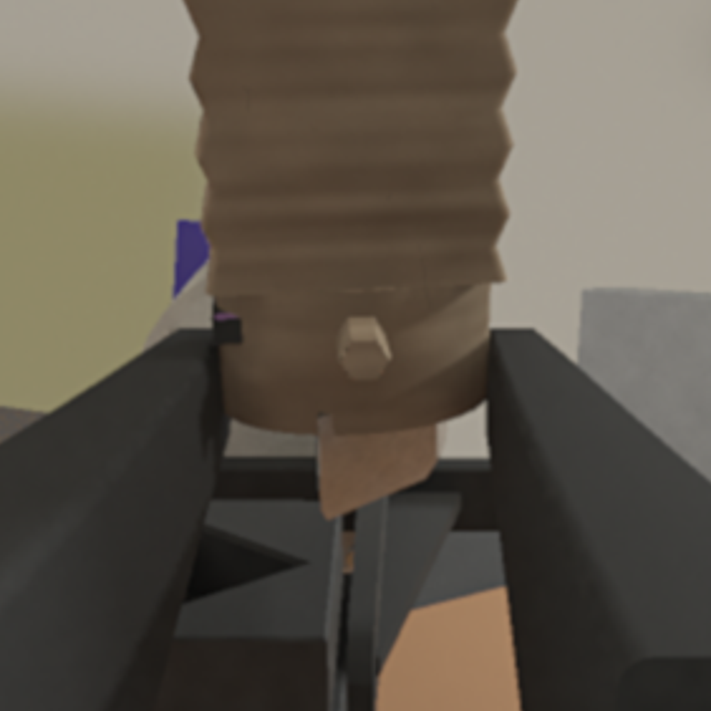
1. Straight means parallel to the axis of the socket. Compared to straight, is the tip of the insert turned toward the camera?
No
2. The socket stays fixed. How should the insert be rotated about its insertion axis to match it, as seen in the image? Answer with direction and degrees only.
clockwise 7 degrees
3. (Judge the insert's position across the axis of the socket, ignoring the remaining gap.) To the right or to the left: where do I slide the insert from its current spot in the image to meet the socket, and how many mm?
To the left, 19.5 mm
